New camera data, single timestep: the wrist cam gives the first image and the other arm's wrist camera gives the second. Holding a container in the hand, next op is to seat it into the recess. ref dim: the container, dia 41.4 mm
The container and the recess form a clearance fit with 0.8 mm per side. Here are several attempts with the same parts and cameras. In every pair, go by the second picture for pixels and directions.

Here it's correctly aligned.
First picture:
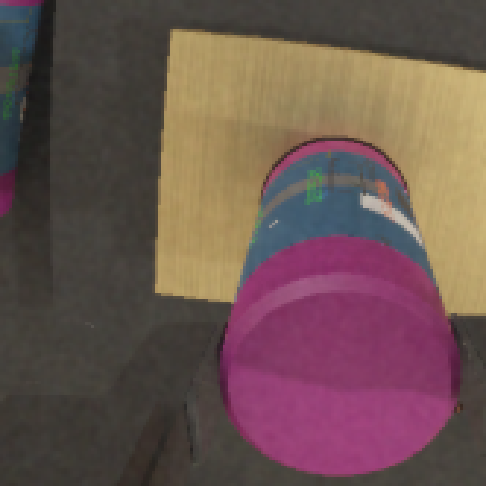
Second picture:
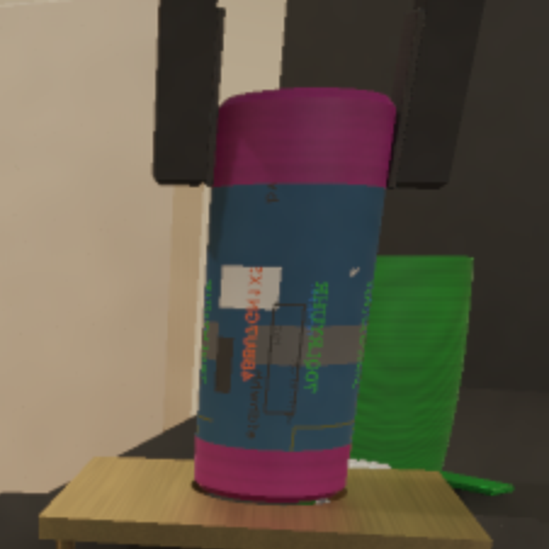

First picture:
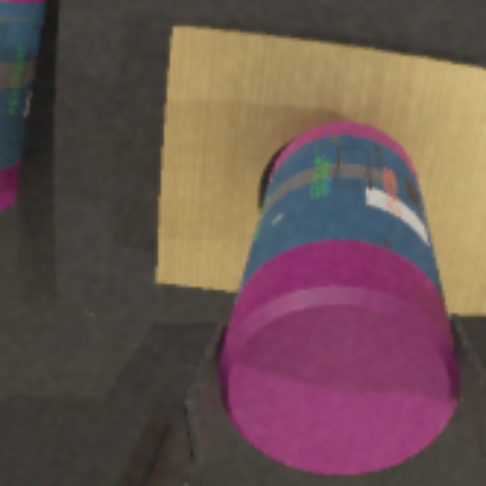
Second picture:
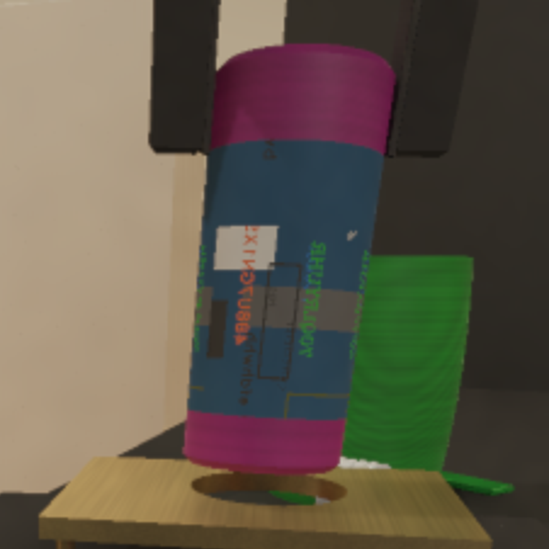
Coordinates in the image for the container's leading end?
(259, 465)

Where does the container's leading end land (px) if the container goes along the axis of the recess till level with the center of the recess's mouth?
(257, 491)

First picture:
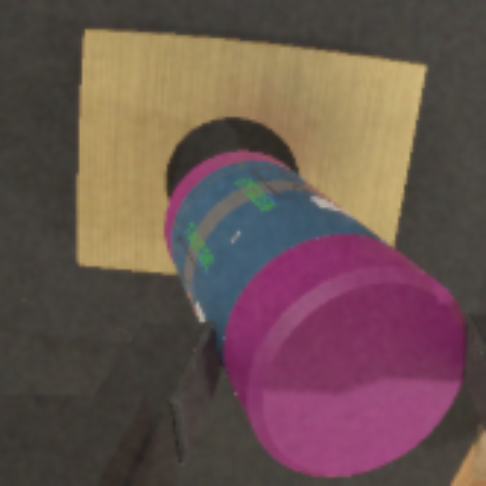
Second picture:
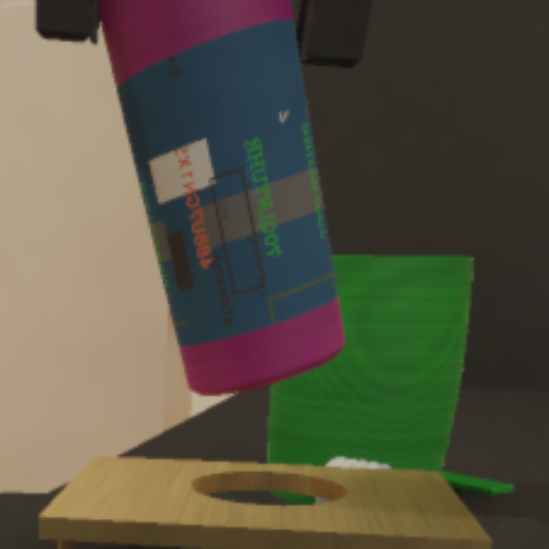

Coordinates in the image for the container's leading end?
(266, 372)

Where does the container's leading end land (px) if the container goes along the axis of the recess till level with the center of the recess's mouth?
(256, 485)
